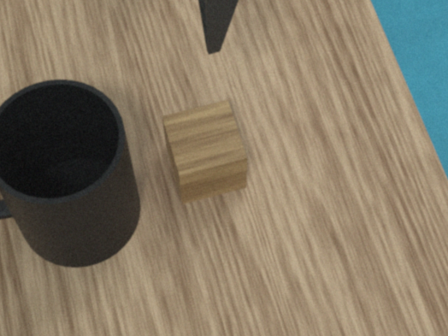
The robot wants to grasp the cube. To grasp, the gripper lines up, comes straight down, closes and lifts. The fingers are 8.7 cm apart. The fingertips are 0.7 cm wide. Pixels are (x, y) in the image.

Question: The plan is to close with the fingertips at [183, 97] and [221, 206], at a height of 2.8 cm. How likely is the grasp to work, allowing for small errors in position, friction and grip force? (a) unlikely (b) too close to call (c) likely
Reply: c
